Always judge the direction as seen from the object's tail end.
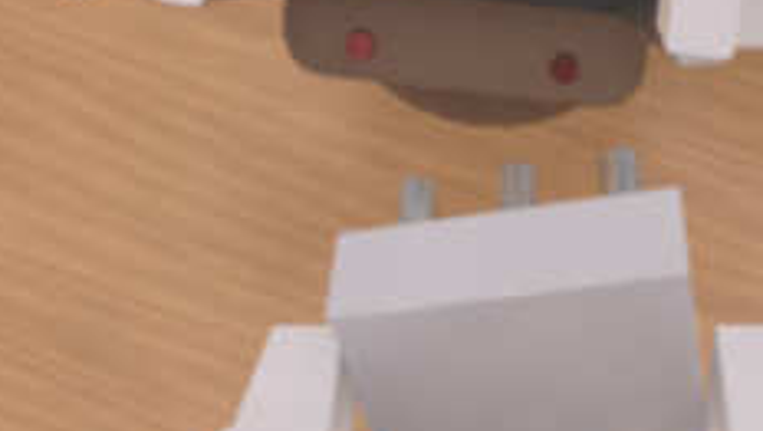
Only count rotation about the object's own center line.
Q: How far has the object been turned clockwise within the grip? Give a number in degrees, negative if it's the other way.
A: -10
